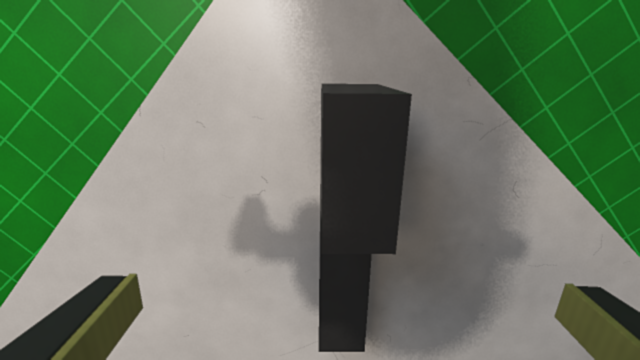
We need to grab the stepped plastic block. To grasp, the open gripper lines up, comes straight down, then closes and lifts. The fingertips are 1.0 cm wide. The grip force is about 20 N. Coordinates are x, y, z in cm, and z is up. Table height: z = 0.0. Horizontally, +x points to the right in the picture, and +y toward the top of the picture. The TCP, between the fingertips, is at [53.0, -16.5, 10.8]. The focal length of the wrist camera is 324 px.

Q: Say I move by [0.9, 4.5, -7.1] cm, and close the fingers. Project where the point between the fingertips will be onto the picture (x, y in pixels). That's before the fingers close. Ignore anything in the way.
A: [359, 90]

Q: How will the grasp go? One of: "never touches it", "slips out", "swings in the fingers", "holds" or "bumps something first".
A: holds

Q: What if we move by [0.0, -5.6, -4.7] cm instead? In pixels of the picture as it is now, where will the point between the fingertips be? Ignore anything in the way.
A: [337, 328]

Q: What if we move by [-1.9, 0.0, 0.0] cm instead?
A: [274, 295]

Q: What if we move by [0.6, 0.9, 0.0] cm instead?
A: [376, 264]

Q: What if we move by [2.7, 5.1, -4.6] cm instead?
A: [424, 77]

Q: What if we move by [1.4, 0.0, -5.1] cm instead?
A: [373, 210]

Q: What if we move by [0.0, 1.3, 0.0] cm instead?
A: [353, 250]
